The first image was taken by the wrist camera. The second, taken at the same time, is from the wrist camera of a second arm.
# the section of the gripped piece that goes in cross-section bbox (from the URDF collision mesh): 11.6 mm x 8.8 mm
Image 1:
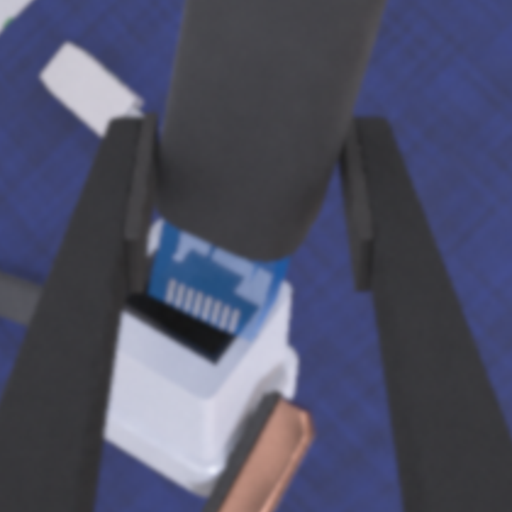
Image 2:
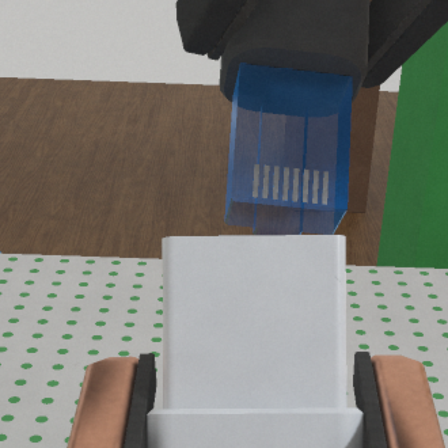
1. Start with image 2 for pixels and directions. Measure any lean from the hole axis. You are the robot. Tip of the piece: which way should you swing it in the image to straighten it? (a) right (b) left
a

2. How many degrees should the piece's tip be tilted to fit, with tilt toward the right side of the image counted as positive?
3°
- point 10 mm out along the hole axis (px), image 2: (253, 152)
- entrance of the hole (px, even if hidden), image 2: (253, 251)
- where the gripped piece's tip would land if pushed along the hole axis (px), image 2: (284, 252)
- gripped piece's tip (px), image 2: (284, 218)
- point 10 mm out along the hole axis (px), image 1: (181, 254)
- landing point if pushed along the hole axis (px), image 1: (213, 313)
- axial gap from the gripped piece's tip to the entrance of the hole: 3.4 mm
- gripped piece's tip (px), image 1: (213, 297)
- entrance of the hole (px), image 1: (184, 305)

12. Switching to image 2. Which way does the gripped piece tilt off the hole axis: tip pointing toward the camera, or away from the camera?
toward
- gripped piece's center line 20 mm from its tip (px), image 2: (293, 42)
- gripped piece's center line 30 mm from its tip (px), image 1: (267, 82)

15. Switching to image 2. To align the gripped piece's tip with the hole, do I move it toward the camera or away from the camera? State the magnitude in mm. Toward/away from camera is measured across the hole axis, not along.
toward, 0.9 mm

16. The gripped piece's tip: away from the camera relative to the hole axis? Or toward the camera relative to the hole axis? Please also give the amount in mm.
away, 0.9 mm

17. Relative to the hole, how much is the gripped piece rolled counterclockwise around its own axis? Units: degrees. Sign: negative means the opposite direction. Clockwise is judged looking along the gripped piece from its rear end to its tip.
7

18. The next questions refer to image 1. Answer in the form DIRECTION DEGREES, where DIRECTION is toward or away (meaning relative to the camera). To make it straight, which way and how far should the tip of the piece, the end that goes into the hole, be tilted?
away 7

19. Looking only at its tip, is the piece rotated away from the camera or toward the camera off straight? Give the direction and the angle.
Toward the camera, 7°

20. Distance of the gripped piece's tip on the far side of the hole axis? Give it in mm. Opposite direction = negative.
-1.1

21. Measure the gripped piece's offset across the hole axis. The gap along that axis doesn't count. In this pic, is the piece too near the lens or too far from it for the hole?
Too near

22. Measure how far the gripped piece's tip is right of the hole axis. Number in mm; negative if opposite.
3.0

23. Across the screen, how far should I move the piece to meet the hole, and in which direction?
3.0 mm to the left
